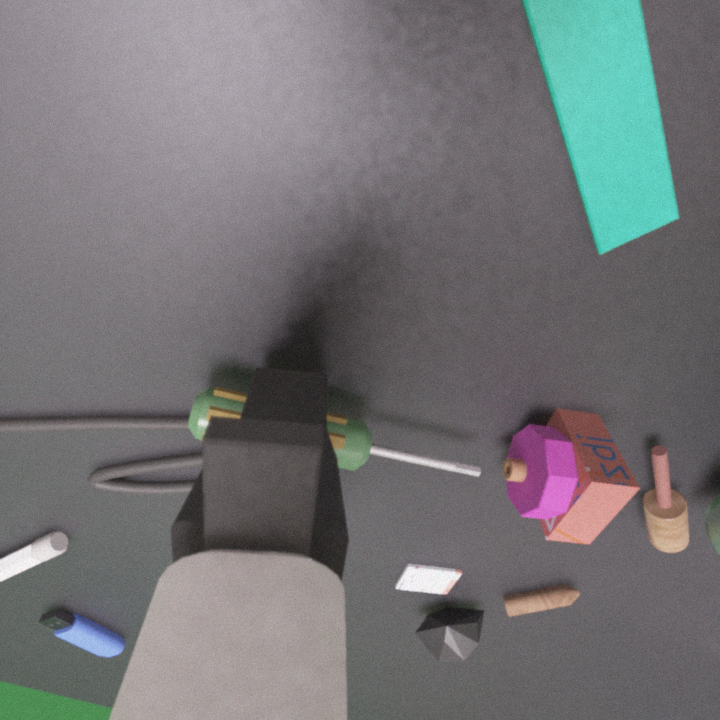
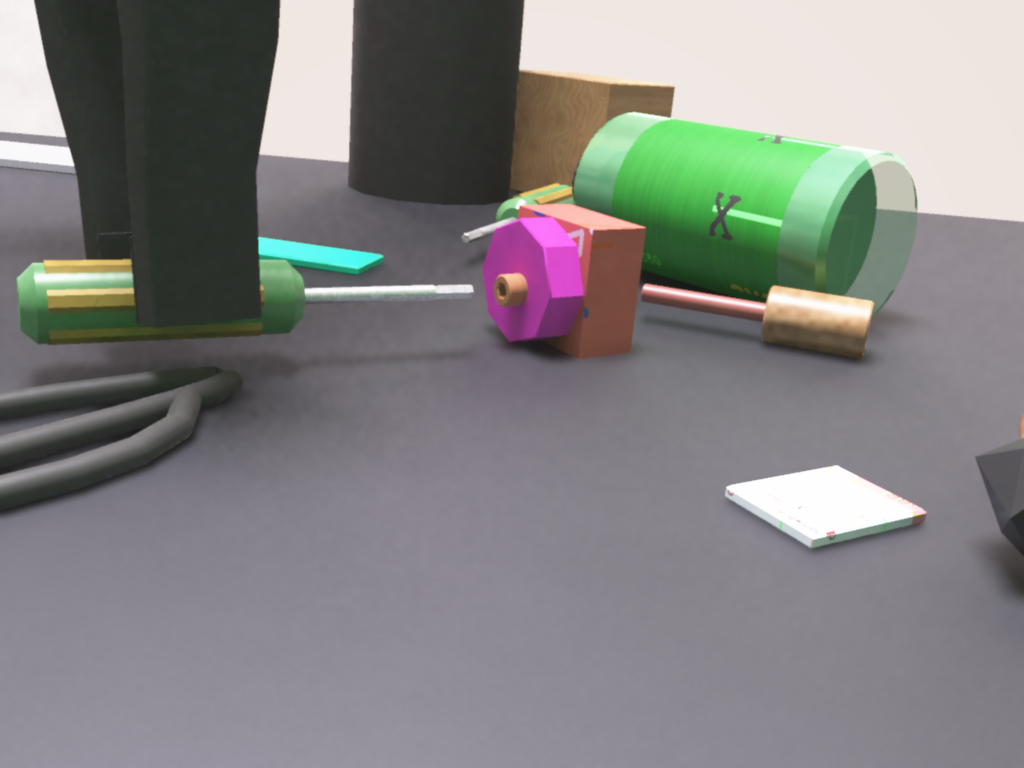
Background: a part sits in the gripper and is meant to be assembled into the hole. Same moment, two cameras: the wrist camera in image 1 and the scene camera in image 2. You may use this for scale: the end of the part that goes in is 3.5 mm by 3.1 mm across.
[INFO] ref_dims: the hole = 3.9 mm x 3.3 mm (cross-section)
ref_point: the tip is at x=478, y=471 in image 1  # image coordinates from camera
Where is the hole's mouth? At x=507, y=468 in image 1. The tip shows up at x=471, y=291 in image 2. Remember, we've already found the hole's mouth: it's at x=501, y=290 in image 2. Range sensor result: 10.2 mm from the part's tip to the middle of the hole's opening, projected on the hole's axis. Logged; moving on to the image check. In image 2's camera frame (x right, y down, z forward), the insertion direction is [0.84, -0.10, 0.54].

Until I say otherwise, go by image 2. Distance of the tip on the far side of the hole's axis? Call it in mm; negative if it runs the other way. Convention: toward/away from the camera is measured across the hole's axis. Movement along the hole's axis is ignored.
-2.5
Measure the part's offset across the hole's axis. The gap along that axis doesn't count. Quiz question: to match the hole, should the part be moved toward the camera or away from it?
Away from it
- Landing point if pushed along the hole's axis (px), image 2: x=506, y=289
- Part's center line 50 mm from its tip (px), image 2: x=266, y=297
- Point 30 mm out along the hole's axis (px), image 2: x=393, y=298
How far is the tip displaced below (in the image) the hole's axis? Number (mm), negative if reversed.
-0.3
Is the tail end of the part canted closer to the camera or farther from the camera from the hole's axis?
Farther
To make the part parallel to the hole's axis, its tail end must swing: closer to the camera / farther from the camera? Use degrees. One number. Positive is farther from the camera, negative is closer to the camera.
-7
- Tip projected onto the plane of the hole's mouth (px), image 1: x=505, y=475
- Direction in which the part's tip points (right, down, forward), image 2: [0.90, -0.06, 0.44]
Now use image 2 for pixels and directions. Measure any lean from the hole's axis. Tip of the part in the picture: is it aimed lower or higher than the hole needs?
lower
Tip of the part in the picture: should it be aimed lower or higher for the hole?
higher
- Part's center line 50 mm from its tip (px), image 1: x=345, y=443
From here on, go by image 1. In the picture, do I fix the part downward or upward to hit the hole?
Fix it upward in the picture.
